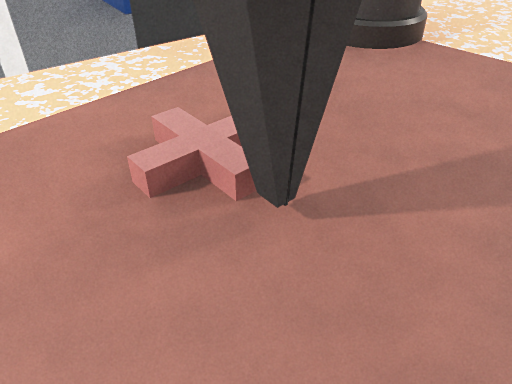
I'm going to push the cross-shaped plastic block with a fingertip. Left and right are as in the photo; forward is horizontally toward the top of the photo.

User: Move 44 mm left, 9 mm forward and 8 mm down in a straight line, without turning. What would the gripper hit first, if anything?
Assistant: The cross-shaped plastic block
